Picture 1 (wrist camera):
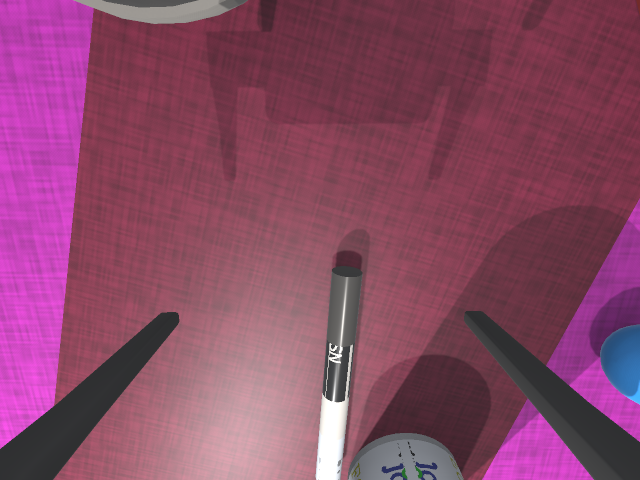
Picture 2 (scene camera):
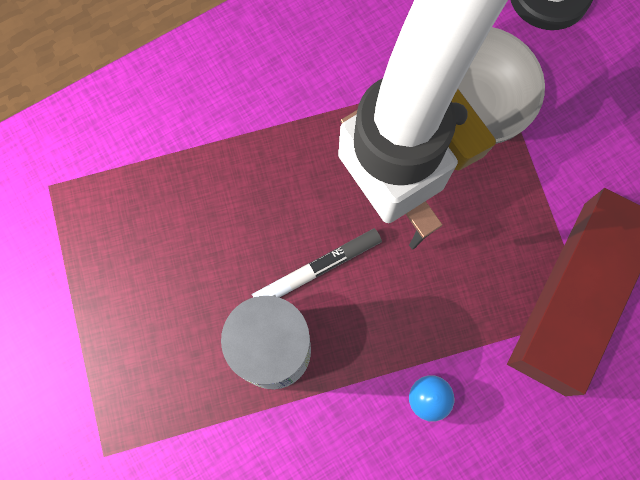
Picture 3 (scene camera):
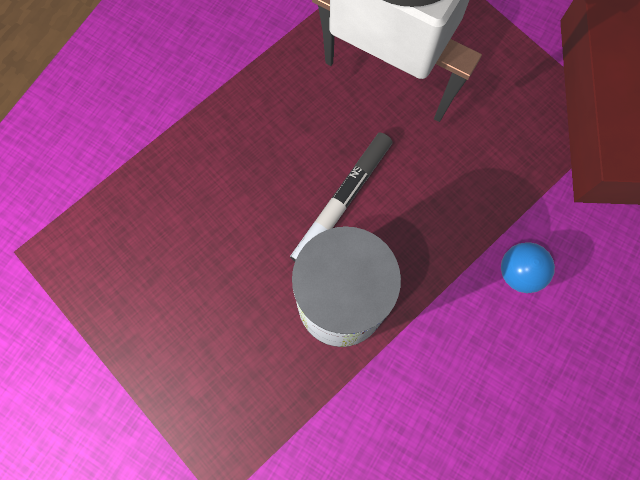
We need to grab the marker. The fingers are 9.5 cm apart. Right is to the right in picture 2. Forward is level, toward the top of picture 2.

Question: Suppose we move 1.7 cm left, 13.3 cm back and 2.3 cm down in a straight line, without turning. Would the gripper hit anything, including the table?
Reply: No.
